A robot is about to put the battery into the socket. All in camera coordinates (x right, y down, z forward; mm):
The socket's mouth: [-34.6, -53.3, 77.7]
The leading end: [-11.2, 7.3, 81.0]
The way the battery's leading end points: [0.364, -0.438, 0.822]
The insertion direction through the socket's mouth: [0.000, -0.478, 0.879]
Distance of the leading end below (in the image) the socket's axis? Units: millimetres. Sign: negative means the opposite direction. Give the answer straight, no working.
55
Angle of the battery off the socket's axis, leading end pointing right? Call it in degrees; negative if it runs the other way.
21
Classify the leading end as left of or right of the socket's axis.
Right
